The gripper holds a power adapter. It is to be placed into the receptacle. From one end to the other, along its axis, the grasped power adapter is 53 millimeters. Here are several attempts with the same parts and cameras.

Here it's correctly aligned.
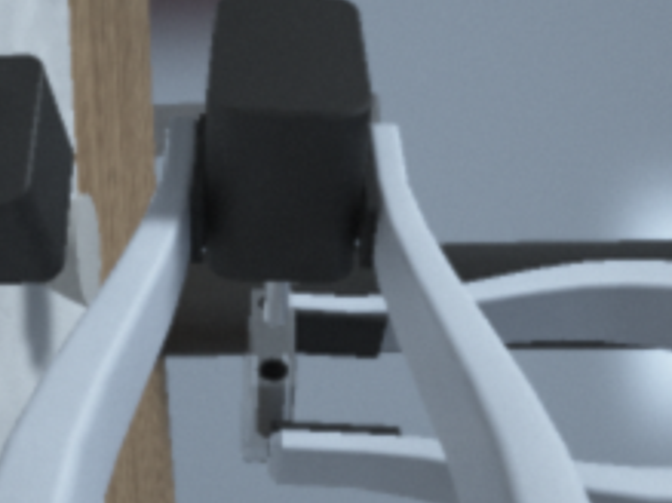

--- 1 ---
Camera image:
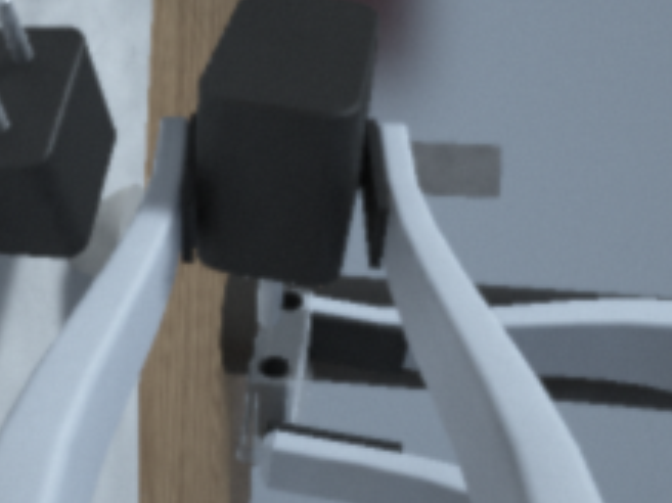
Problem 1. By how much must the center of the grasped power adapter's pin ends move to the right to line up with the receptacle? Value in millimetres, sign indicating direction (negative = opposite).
1.3
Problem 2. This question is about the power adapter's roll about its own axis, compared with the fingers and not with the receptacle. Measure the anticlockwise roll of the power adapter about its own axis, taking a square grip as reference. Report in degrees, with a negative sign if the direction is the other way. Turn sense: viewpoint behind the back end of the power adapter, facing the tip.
-11
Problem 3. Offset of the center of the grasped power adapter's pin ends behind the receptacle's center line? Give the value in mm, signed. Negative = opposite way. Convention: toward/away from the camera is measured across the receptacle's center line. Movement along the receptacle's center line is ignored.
4.9
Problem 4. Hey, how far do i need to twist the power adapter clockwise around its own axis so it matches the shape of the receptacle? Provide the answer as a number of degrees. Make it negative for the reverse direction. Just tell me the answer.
-1
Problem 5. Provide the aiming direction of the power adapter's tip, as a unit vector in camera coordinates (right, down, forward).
[-0.06, 0.82, 0.58]
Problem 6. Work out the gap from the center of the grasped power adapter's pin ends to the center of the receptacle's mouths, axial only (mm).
7.4 mm

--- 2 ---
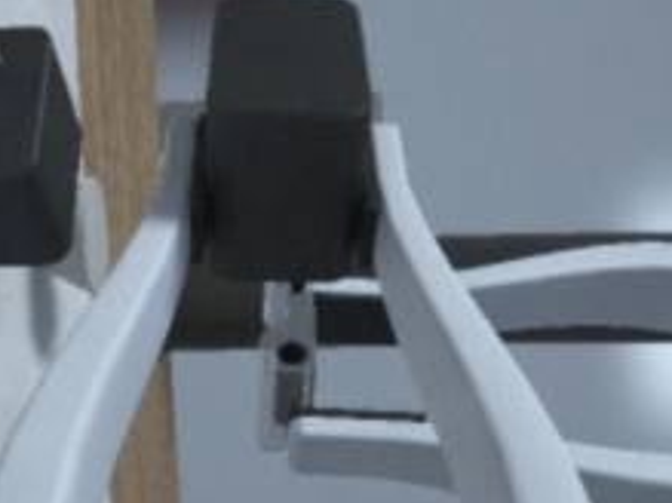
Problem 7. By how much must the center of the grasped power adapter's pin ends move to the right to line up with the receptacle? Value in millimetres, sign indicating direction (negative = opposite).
3.5
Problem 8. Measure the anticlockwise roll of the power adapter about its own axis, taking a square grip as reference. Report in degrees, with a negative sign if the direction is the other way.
0
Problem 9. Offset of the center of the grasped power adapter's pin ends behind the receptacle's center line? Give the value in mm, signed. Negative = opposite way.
4.4
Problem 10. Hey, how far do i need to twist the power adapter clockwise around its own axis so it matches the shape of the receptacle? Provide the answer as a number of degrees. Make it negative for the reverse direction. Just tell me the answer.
0
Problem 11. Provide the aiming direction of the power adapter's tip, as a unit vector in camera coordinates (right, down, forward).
[-0.05, 0.80, 0.60]
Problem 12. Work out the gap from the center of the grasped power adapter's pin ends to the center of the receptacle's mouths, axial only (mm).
4.3 mm

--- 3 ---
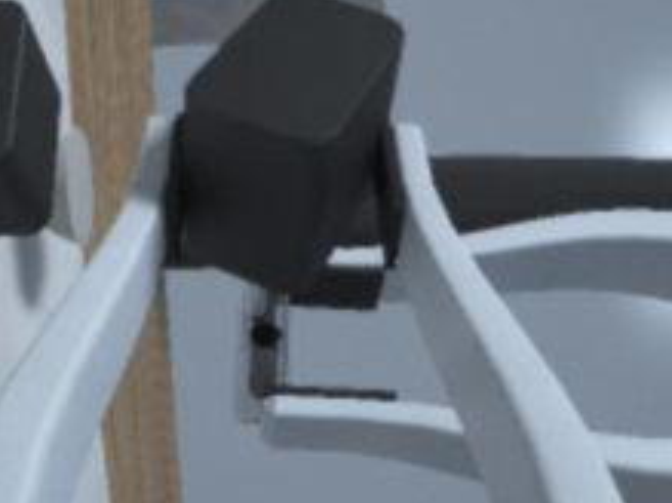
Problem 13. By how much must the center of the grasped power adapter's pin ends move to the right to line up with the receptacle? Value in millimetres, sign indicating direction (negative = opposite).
-1.7
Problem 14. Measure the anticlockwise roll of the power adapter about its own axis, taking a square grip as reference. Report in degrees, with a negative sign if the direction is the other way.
-25
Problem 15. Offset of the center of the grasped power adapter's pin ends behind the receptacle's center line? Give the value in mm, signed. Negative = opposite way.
2.8
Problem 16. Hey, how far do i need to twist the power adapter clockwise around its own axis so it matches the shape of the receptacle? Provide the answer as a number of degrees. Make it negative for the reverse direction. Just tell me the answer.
-25
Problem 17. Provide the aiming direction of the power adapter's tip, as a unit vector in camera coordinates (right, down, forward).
[-0.09, 0.74, 0.66]
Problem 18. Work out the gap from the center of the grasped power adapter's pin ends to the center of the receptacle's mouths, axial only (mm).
2.7 mm

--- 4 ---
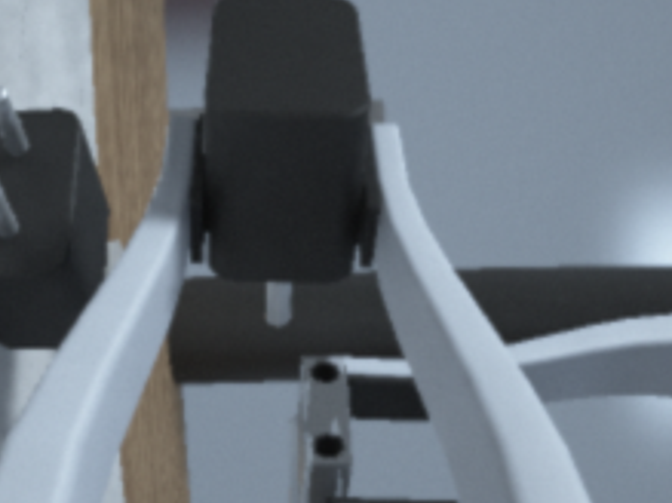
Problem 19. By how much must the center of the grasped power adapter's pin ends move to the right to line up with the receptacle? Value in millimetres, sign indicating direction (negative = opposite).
11.5
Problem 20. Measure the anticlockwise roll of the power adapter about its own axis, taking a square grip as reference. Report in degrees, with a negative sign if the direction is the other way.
0
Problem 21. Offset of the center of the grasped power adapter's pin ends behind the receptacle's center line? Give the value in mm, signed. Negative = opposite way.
15.4
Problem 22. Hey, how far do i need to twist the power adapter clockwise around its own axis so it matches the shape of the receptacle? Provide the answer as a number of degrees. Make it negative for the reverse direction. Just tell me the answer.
0
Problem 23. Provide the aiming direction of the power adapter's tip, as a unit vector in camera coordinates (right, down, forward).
[-0.04, 0.80, 0.60]
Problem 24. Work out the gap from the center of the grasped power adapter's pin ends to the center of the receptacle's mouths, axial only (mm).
17.3 mm
